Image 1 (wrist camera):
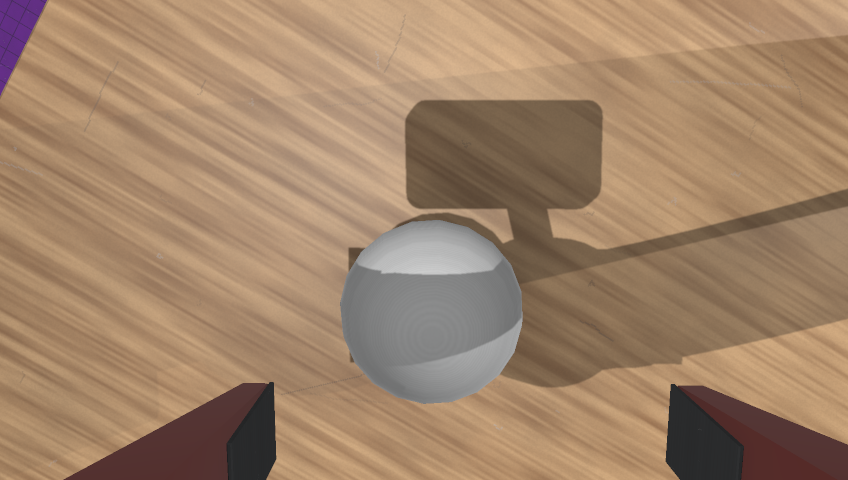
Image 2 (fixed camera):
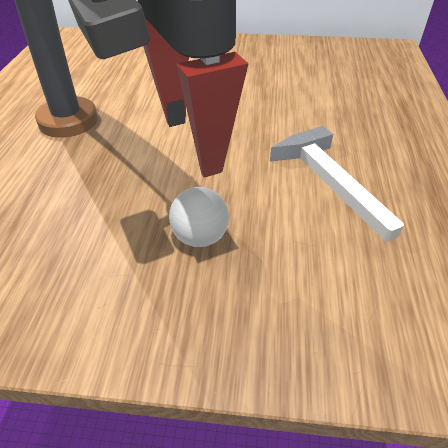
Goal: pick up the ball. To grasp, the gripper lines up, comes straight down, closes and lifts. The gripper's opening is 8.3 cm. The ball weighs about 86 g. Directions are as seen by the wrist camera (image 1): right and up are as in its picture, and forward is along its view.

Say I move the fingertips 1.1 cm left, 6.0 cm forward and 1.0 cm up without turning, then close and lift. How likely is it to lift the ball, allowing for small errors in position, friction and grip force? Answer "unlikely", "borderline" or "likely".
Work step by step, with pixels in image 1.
Open fingertips: [291, 329] and [553, 331]
Their height above the table: 5.8 cm
Way in: clear.
The fingers overlap it by 0.7 cm from their tips.
They meet a corner or a slope.
That's too steep for friction to hold.
Answer: unlikely

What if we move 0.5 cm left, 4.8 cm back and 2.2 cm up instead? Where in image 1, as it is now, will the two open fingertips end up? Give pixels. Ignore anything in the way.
[135, 364] and [788, 368]

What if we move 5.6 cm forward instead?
[323, 363] and [591, 365]

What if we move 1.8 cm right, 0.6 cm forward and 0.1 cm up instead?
[362, 407] and [735, 409]

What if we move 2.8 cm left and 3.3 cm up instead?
[142, 266] and [534, 268]

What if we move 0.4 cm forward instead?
[281, 415] and [662, 417]

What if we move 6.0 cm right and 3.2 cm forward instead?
[528, 382] and [838, 384]
